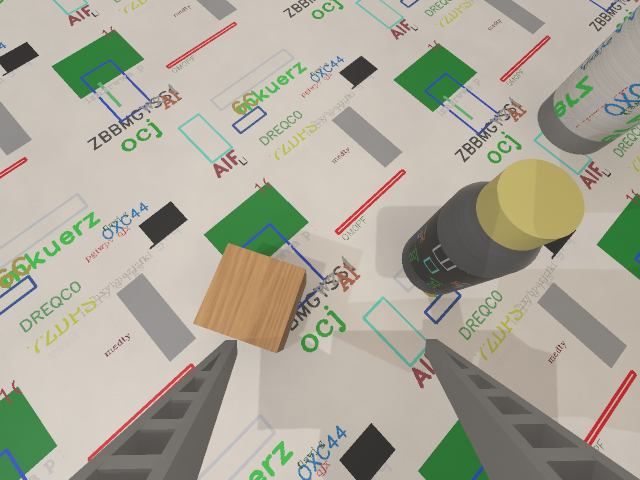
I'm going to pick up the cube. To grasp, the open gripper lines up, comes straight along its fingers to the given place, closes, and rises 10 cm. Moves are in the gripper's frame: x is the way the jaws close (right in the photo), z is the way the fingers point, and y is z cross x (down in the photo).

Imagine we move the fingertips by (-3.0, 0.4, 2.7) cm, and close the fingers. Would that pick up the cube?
Yes
